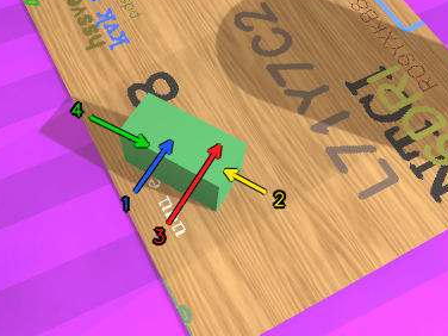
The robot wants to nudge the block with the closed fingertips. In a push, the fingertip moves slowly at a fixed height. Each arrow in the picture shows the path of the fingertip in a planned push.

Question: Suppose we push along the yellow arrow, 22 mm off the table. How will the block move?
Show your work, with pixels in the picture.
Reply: The push goes from (264, 191) to (225, 170).
In the picture, it goes mostly left.
The center of mass is at (182, 152). Projected to the push's height, it's at (182, 147).
The push's line passes through the center of mass.
Pushing left, through the center of mass, slides it with almost no turn.
Answer: It slides along with almost no turn.
